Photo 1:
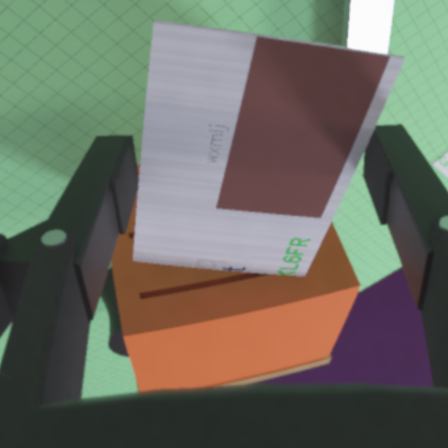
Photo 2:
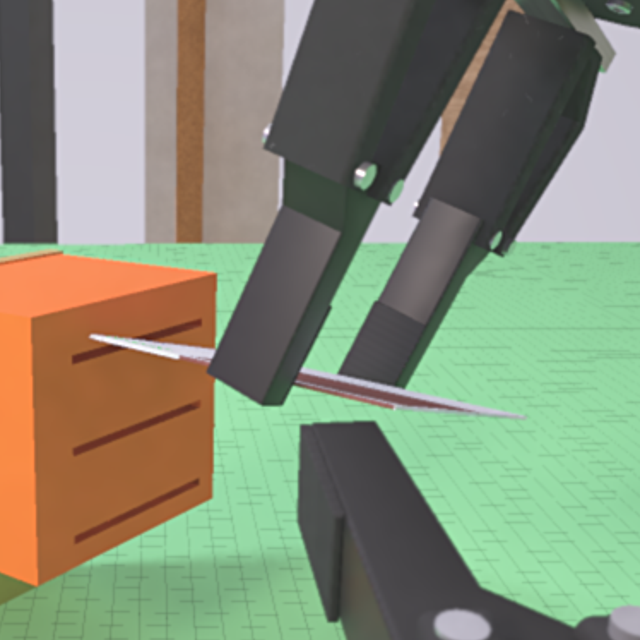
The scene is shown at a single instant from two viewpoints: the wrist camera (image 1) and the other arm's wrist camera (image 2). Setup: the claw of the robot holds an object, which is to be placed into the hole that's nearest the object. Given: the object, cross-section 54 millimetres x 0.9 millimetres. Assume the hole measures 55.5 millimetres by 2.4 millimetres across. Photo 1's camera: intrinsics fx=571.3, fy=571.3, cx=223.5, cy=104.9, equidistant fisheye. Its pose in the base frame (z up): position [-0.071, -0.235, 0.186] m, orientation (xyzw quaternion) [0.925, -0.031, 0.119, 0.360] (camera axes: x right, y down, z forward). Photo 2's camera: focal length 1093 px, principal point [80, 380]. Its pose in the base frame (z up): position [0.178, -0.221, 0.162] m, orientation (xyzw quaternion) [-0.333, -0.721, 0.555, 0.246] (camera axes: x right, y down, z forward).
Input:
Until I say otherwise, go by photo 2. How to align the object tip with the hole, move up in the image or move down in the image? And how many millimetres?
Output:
0 mm

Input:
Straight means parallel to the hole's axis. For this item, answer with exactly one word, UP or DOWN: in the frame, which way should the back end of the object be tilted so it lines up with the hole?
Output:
UP

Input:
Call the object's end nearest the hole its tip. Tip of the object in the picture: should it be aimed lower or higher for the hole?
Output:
lower

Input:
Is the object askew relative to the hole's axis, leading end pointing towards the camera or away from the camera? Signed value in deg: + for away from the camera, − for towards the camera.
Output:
7.5

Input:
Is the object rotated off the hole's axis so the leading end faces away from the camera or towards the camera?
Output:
Away

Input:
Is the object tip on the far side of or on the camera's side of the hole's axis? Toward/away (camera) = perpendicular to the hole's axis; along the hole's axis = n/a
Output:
Far side

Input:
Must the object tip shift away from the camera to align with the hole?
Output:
No

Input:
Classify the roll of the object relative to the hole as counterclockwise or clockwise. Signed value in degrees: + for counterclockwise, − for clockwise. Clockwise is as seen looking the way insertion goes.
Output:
-14.3

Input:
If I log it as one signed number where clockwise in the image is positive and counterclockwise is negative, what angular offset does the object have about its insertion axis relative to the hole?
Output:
14.3°
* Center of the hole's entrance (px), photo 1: [225, 280]
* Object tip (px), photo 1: [220, 269]
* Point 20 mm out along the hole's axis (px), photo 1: [227, 246]
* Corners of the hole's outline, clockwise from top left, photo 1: [139, 292], [306, 259], [308, 265], [140, 299]
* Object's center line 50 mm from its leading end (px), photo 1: [251, 158]
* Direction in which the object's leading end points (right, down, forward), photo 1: [-0.16, 0.75, 0.64]
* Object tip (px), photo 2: [165, 345]
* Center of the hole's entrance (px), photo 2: [141, 339]
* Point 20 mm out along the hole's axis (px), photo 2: [204, 350]
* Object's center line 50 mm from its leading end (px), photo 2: [321, 380]
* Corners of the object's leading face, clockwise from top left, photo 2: [94, 334], [228, 351], [227, 354], [93, 338]
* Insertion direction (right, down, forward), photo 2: [-0.75, -0.16, 0.64]
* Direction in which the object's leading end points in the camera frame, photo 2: [-0.66, -0.19, 0.73]
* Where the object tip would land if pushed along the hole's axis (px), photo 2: [145, 341]
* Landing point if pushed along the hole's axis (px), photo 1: [219, 279]
